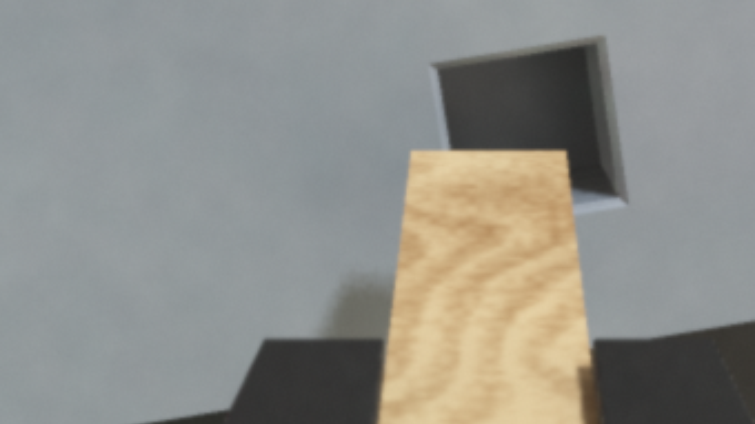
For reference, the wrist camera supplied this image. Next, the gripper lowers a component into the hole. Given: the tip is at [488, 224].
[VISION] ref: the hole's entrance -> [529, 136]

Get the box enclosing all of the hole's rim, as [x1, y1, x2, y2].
[437, 44, 619, 226]

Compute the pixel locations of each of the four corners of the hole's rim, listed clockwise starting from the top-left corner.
[437, 70], [598, 44], [619, 199], [462, 226]

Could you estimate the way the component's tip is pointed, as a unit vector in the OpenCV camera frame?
[0.00, -0.34, 0.94]

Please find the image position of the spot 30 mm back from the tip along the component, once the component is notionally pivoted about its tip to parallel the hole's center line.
[526, 360]

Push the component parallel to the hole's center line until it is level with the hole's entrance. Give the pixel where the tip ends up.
[479, 192]

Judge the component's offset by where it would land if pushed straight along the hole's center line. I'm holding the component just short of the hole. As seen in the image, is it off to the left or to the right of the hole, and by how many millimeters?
To the left, 4 mm

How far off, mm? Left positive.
4 mm

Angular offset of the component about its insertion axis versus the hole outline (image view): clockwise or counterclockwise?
clockwise

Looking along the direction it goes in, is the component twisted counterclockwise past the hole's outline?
No.

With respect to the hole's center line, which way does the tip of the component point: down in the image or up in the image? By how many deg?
Up, 2.6 degrees

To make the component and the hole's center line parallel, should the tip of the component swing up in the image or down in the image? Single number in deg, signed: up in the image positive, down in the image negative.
-2.6

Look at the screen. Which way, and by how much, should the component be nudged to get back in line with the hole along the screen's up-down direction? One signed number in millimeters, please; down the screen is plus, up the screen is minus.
-4 mm
